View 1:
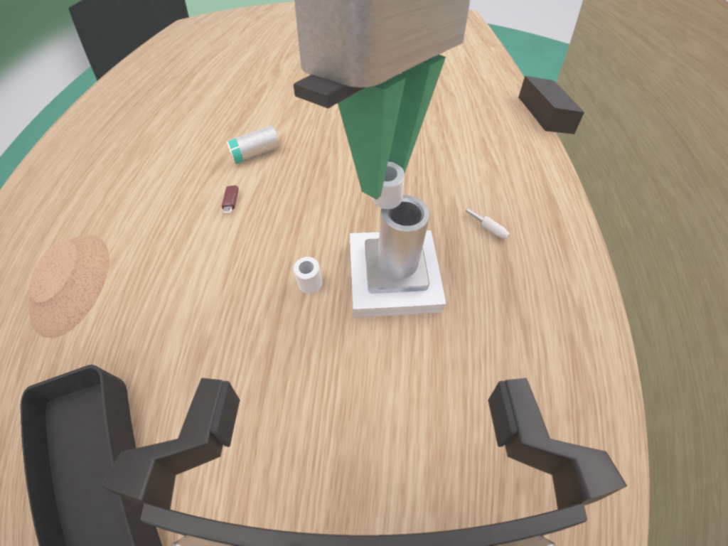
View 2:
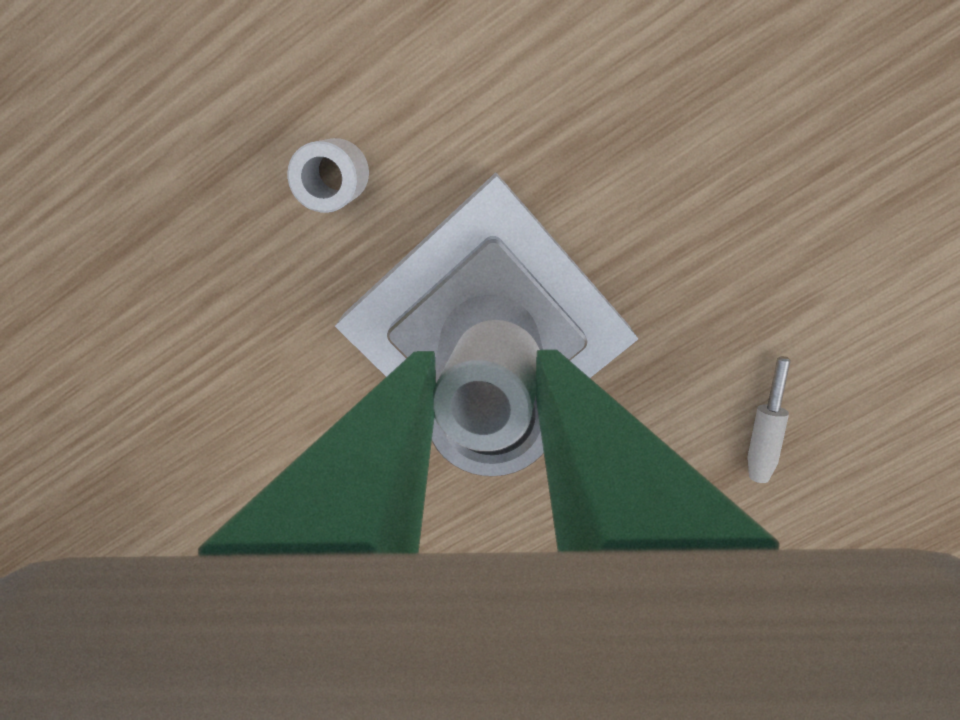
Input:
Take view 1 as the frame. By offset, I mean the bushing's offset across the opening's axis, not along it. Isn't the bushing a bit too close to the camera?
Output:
No
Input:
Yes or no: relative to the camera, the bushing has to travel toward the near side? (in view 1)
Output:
Yes
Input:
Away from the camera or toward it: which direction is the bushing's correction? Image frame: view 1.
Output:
Toward the camera.
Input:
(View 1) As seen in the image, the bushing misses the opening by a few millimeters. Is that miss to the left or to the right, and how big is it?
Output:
To the left, 11.6 mm
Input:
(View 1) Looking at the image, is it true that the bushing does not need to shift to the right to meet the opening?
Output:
No
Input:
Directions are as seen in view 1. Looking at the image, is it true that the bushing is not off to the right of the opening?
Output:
Yes
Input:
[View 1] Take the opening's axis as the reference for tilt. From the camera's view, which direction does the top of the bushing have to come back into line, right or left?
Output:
Right
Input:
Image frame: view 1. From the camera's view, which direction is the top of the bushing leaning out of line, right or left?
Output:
Left
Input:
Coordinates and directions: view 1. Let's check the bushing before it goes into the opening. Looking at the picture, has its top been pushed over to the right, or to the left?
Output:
Left
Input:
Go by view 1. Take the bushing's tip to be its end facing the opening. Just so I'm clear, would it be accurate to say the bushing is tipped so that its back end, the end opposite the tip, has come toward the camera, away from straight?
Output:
Yes
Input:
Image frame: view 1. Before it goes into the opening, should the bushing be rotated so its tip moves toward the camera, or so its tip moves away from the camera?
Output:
It should be rotated so its tip moves toward the camera.
